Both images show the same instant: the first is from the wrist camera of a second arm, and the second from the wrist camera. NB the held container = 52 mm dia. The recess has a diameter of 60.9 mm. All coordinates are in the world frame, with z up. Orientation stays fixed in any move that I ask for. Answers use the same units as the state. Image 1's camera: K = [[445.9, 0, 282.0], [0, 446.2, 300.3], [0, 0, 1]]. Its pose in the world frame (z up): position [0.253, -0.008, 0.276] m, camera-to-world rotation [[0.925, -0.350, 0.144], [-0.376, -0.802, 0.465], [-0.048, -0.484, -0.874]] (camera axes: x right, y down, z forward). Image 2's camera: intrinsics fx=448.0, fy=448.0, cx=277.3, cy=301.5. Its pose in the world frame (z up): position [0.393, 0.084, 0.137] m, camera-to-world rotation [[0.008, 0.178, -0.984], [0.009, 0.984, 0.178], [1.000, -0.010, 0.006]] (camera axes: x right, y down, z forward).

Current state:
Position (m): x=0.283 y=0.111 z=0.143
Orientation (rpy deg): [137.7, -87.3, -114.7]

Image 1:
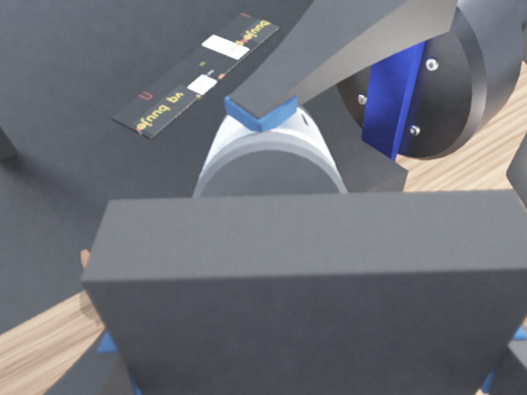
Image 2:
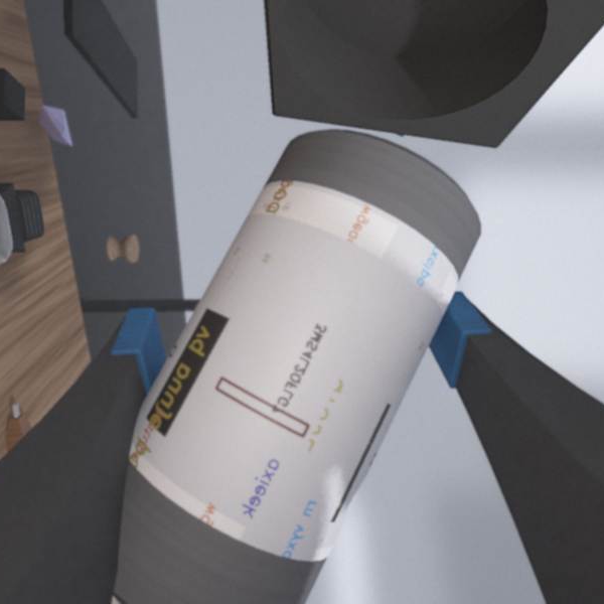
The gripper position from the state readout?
x=0.283 y=0.111 z=0.143
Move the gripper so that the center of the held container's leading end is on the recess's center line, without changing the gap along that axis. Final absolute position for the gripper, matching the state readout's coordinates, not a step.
x=0.291 y=0.108 z=0.142
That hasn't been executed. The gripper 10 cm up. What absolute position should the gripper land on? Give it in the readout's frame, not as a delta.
x=0.283 y=0.111 z=0.243
